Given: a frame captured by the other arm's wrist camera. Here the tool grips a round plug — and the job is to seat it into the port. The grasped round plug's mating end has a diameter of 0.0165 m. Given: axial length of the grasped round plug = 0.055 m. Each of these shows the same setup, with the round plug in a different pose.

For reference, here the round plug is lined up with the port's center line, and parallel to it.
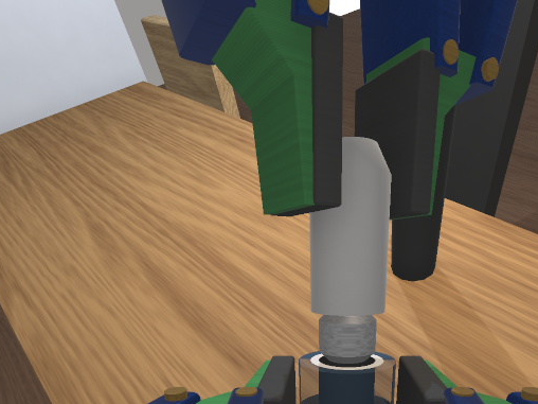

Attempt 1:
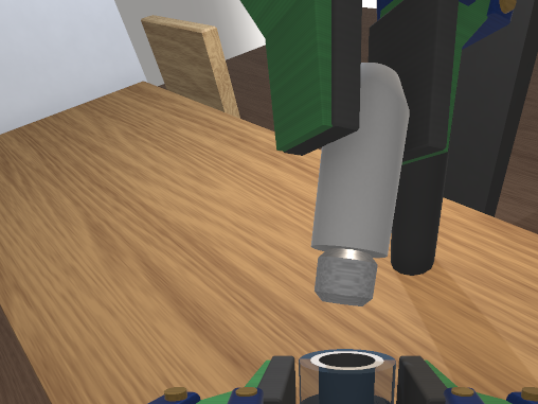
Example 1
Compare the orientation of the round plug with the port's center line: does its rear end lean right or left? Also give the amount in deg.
7° right

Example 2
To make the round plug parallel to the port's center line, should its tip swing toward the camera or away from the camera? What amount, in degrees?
5° away

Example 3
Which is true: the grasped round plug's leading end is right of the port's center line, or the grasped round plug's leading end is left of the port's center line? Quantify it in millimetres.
1.6 mm left

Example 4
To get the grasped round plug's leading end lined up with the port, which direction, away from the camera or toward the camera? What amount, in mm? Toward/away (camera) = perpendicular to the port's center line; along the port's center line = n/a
0.4 mm away

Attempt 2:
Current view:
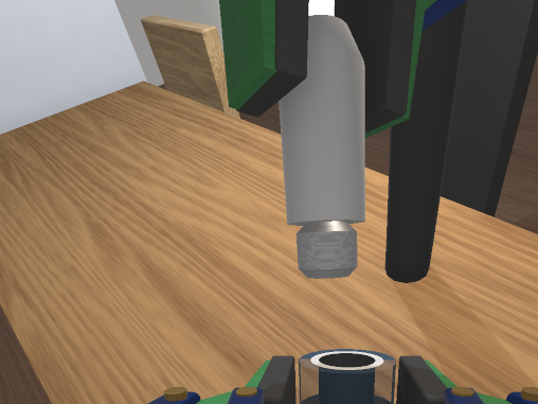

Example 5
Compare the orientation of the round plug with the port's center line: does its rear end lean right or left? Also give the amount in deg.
2° left

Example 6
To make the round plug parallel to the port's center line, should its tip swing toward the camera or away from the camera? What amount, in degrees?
1° toward

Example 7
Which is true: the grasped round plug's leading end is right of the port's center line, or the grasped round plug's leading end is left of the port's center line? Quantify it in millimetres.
5.6 mm left

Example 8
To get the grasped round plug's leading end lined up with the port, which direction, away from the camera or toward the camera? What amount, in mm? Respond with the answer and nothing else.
1.7 mm toward

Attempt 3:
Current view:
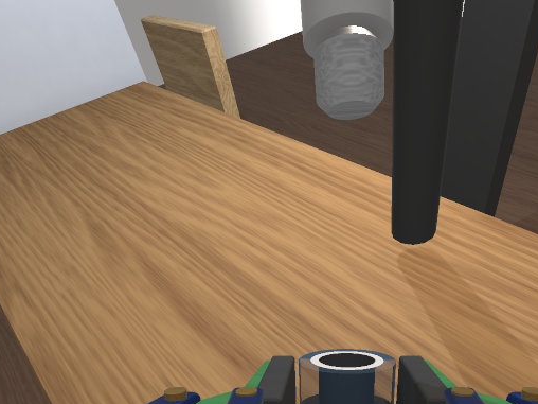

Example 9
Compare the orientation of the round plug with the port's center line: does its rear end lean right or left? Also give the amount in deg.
4° left

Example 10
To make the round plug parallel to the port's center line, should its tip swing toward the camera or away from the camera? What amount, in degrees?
1° away

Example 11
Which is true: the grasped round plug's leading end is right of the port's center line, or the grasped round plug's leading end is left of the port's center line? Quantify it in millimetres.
0.0 mm

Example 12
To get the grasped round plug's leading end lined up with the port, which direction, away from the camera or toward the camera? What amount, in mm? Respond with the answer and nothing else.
0.1 mm toward
